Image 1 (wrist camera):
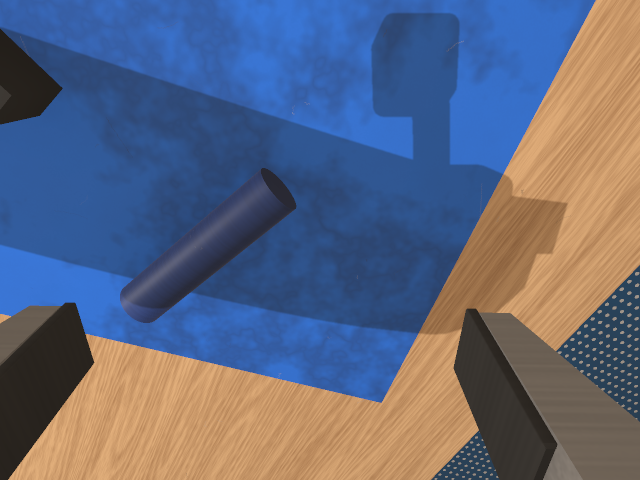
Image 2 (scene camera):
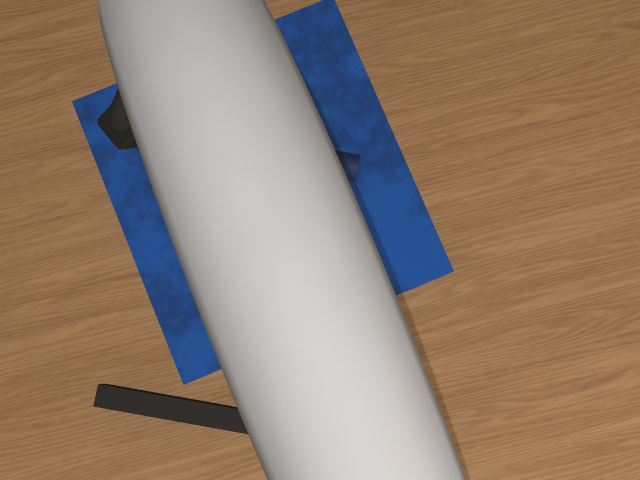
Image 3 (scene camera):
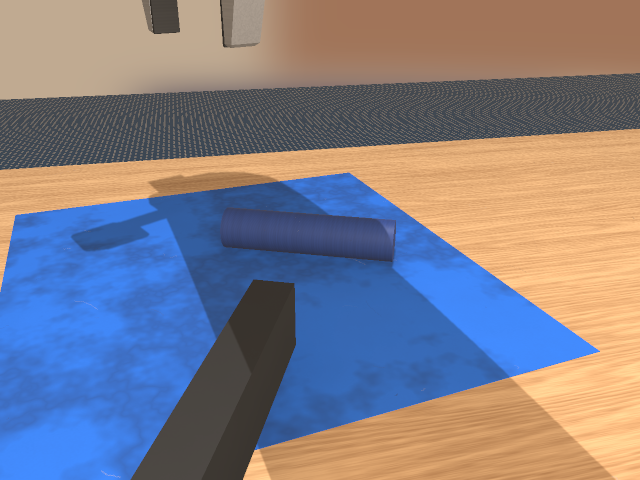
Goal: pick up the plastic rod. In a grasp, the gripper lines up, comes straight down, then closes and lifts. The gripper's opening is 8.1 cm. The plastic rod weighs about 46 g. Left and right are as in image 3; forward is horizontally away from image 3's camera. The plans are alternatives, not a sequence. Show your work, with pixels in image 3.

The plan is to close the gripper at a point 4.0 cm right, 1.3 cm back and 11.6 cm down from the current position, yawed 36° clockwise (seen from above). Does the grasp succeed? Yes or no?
Open fingertips: [277, 214] and [273, 269]
Their height above the table: 0.8 cm
Way in: clear.
The fingers overlap it by 1.7 cm from their tips.
Width at the pads: 2.8 cm
Once gripped, the pads press on it head-on.
Weight: about 46 g
Center of mass: [308, 233], 2.1 cm horizontally from the middle of where it's gripped
The pads can hold that.
Answer: Yes

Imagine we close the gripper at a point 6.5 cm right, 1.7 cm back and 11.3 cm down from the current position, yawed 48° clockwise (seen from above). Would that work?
Open fingertips: [303, 267] and [326, 212]
Their height above the table: 1.1 cm
Way in: clear.
The fingers overlap it by 1.4 cm from their tips.
Width at the pads: 2.4 cm
Once gripped, the pads press on it head-on.
Weight: about 46 g
Center of mass: [308, 233], 0.5 cm horizontally from the middle of where it's gripped
The pads can hold that.
Answer: Yes

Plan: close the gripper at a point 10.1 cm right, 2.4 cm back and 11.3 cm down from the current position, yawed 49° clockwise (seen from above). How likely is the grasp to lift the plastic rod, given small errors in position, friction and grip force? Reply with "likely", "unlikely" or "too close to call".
Open fingertips: [368, 273] and [382, 216]
Their height above the table: 1.1 cm
Way in: clear.
The fingers overlap it by 1.4 cm from their tips.
Width at the pads: 2.4 cm
Once gripped, the pads press on it head-on.
Weight: about 46 g
Center of mass: [308, 233], 4.2 cm horizontally from the middle of where it's gripped
The pads can hold that.
Answer: likely

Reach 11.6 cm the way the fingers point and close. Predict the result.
Open fingertips: [186, 211] and [248, 252]
Their height above the table: 0.8 cm
Way in: clear.
The fingers overlap it by 1.7 cm from their tips.
They only catch its edge, so the first finger pushes it aside.
Answer: A finger catches its edge, and pushes it aside.

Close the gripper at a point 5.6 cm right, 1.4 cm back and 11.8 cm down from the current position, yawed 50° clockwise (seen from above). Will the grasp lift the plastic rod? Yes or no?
Open fingertips: [284, 273] and [316, 218]
Their height above the table: 0.6 cm
Way in: clear.
The fingers overlap it by 1.9 cm from their tips.
Width at the pads: 2.4 cm
Once gripped, the pads press on it head-on.
Weight: about 46 g
Center of mass: [308, 233], 0.4 cm horizontally from the middle of where it's gripped
The pads can hold that.
Answer: Yes
